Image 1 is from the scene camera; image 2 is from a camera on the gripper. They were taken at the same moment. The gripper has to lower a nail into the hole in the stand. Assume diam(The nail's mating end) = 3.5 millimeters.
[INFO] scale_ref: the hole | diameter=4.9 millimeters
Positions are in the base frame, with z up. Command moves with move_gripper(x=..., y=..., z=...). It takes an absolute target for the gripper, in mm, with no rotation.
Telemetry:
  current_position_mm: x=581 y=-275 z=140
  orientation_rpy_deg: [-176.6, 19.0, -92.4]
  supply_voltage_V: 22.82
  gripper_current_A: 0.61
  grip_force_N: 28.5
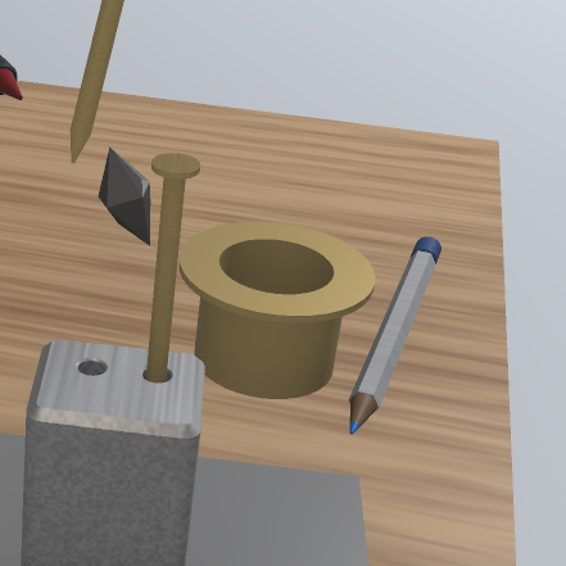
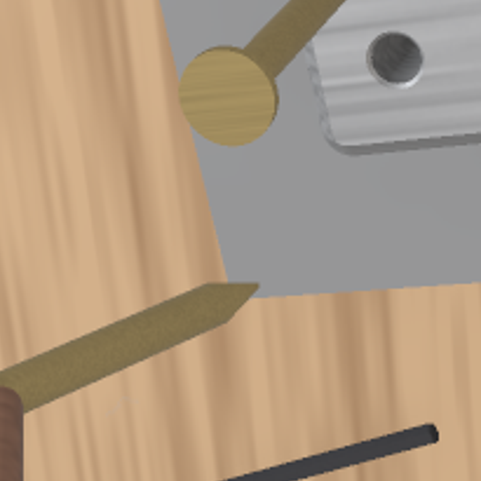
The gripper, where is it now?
x=581 y=-275 z=140
